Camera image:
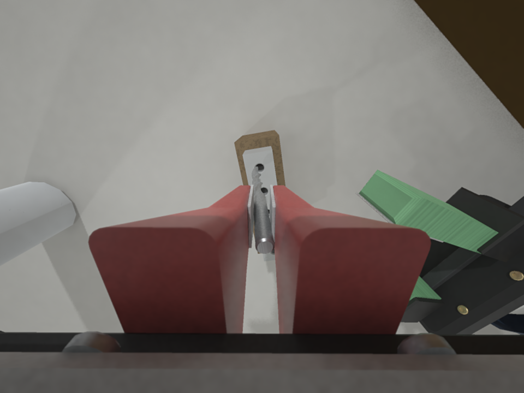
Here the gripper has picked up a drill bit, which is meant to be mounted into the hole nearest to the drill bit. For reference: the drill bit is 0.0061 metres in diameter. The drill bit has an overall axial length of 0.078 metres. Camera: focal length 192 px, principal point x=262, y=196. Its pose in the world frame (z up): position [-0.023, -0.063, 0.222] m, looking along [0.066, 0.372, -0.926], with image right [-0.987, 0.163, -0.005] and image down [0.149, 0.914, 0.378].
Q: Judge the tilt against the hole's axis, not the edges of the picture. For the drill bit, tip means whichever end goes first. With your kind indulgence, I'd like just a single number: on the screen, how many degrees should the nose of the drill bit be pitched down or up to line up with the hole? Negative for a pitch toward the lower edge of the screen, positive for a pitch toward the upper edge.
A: -3°

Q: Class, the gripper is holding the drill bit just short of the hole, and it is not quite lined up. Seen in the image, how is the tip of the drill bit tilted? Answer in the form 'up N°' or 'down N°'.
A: up 3°

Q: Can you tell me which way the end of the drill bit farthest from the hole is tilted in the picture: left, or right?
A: Right

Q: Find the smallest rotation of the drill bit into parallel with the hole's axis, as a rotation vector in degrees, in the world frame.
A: [4, 3, 0]

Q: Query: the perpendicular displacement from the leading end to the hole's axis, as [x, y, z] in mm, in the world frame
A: [-2.4, 0.8, 0.0]

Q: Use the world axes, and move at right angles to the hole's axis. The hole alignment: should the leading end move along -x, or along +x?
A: -x

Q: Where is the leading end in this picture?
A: x=255, y=170

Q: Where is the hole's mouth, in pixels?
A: x=259, y=168

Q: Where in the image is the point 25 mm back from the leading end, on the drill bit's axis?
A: x=257, y=184

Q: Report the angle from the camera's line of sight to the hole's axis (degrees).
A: 14 deg

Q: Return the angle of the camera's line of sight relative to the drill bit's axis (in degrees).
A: 18 deg

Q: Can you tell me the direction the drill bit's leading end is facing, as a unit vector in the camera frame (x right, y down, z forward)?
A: [-0.07, -0.43, 0.90]

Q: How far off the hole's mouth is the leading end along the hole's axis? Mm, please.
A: Hard to tell from nearly end-on: about 7 to 21 mm. A side view would settle it.

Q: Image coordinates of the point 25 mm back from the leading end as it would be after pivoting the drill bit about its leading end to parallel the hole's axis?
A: x=254, y=182

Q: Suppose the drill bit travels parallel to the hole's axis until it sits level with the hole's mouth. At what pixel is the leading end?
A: x=256, y=167
